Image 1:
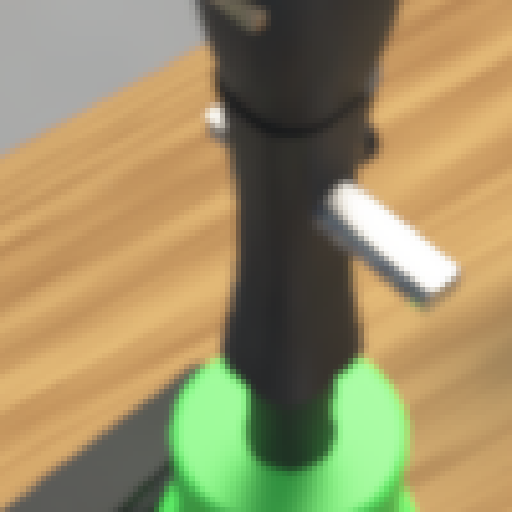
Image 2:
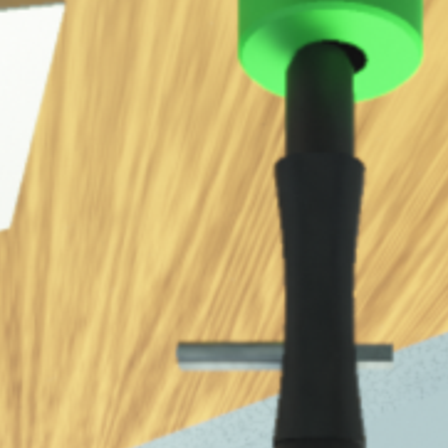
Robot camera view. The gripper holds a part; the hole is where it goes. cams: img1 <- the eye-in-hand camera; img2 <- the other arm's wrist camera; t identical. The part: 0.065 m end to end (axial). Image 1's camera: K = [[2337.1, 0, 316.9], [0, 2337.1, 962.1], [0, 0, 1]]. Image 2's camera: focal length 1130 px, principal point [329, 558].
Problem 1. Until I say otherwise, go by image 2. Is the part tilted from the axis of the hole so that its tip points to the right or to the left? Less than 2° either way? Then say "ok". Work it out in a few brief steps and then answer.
Tip at [319, 56]
20 mm back along its center line: [319, 300]
If it were straight, that would be at [319, 300]
The difference has a component of 0.0 px to the left
At about 12.86 px/mm, that's 0.0 / 12.86 = 0.0 mm
Its tail end leans asin(0.0 / 20) = 0° that way
Final answer: ok
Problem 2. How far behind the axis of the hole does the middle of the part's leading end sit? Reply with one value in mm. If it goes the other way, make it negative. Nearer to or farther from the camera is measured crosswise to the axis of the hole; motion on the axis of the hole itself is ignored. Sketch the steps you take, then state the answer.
Image 2: tip at [319, 56], hole at [330, 60]
Image 1: tip at [290, 445], hole at [290, 431]
Let g be the gap along the axis, d the offset away from image 2's camera, and s the offset to the right in image 2
s ≈ -0.9 mm
In image 2 it looks -0.3 mm out along the axis: 0.87 g + 0.49 d = -0.3
In image 1 it looks 0.0 mm across the axis (right is positive): 0.7 d - 0.71 s = 0.0
Solving: g = 0.2 mm, d = -0.9 mm
Final answer: -0.9
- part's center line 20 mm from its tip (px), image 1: [294, 229]
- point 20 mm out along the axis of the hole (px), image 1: [294, 214]
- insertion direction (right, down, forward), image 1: [-0.02, 0.39, 0.92]
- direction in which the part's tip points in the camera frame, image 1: [-0.02, 0.39, 0.92]
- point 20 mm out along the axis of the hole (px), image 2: [330, 301]
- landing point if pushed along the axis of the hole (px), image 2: [319, 54]
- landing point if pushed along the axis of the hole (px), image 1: [290, 446]
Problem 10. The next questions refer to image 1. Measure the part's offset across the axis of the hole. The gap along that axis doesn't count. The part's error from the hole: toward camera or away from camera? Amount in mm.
Toward camera, 1.2 mm.
